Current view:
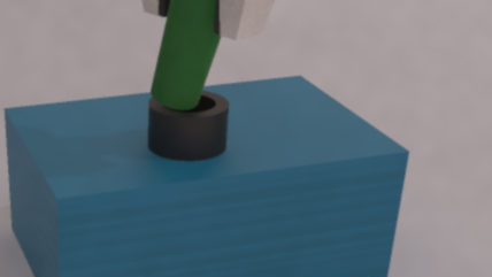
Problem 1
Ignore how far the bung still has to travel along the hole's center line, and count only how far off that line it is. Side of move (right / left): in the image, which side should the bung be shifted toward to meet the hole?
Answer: Right

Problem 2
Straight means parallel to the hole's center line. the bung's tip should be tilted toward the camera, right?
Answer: yes

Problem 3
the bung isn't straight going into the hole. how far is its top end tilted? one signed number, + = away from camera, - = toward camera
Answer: -13°

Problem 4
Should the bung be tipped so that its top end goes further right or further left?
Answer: left

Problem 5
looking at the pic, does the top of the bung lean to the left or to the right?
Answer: right
